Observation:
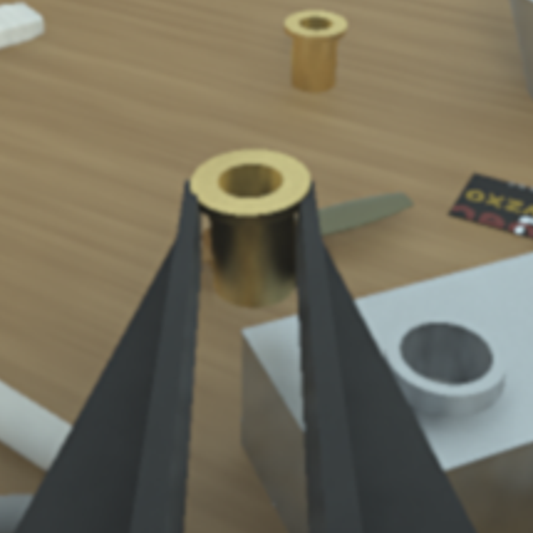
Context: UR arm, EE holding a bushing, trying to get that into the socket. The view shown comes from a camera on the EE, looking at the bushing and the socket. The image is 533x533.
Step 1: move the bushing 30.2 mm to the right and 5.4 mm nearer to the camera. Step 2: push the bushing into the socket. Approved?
Not yet. Swing the bushing's back end 2.7° to the right, pivoting on its lower end. Then make that move, and push it straight in.
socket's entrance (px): (446, 352)
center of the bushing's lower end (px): (255, 281)
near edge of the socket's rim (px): (447, 384)
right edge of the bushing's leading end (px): (296, 283)
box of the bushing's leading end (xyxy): [213, 256, 296, 308]
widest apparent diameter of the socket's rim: 95 px
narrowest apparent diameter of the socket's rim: 61 px
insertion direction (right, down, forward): [0.01, 0.86, 0.51]
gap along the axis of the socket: 6.1 mm
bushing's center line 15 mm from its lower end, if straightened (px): (256, 202)
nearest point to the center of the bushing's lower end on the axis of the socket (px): (450, 321)
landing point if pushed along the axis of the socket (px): (254, 311)
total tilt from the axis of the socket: 2.7°
